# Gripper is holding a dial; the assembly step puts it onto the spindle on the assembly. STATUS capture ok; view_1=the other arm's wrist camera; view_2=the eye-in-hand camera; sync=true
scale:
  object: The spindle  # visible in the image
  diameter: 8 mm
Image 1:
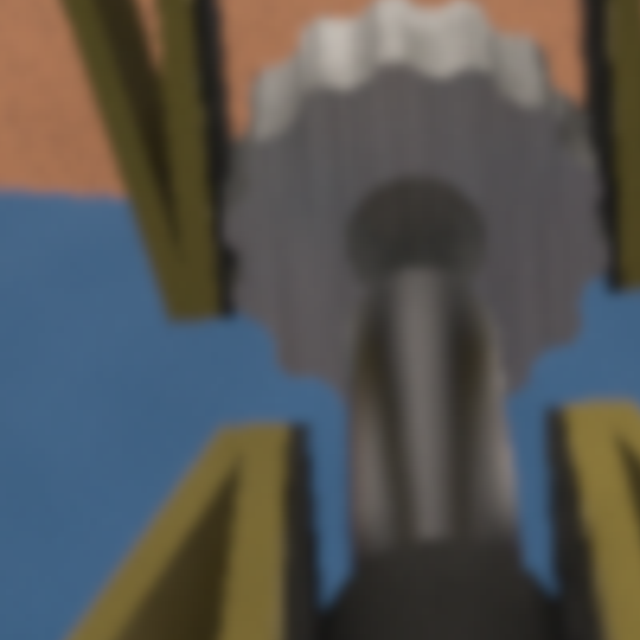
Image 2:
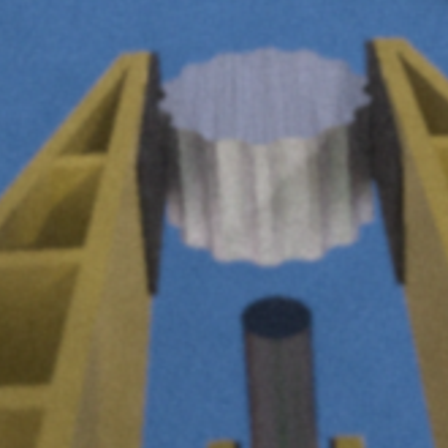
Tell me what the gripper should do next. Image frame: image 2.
It's lined up and straight, so slide it straight on.
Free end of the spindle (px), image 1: [420, 338]
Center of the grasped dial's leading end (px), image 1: [415, 243]
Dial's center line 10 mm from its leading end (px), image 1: [411, 185]
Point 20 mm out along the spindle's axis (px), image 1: [411, 208]
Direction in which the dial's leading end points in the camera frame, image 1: [-0.03, 0.34, -0.94]
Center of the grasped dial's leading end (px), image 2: [270, 206]
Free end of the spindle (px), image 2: [276, 317]
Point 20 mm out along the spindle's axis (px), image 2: [266, 156]
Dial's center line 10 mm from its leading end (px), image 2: [265, 122]
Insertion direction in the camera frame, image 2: [0.08, 0.94, 0.33]
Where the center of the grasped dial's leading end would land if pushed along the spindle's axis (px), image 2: [277, 317]
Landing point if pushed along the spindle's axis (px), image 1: [422, 337]
